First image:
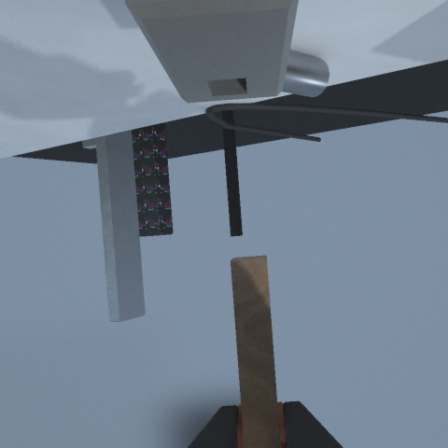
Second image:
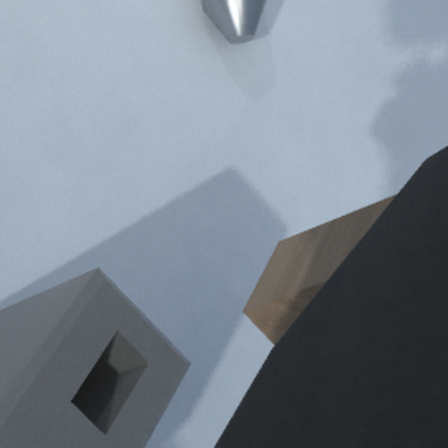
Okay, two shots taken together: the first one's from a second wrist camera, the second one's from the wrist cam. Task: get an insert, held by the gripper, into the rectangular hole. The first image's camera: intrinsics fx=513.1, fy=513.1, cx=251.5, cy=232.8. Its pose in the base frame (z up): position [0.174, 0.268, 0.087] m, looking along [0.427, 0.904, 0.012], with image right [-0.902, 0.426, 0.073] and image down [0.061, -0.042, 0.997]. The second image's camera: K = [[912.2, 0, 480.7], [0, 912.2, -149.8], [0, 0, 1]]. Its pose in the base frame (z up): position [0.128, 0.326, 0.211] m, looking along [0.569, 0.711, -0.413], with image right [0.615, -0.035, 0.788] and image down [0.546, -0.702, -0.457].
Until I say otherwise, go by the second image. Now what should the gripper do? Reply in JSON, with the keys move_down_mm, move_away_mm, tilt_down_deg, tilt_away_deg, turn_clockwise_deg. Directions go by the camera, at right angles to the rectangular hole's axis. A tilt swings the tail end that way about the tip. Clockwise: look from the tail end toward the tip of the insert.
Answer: {"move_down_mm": 4.0, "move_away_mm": -2.0, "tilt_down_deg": 0, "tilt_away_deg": 0, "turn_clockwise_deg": 0}
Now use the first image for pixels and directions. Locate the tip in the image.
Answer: x=249, y=257
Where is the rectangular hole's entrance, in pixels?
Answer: x=228, y=87
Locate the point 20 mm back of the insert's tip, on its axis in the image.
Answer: x=255, y=339
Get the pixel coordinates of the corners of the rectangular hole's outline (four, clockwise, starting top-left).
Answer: x=206, y=80, x=245, y=77, x=247, y=93, x=212, y=96
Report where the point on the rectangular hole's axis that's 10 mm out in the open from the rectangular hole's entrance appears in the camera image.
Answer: x=231, y=130
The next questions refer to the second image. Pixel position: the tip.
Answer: x=278, y=293
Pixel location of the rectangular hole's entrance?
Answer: x=111, y=381
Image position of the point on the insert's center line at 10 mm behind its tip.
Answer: x=323, y=276
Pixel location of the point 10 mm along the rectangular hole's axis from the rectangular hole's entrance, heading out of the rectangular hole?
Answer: x=148, y=368
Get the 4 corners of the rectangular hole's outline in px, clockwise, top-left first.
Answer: x=117, y=330, x=149, y=362, x=105, y=435, x=70, y=401
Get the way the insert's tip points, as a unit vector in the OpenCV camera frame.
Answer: [-0.79, 0.46, 0.41]
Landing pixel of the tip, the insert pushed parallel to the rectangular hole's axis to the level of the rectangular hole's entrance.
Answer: x=117, y=352
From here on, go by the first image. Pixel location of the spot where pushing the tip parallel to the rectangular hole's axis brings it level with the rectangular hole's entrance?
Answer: x=237, y=91
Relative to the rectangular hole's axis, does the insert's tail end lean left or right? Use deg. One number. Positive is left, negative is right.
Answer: 0
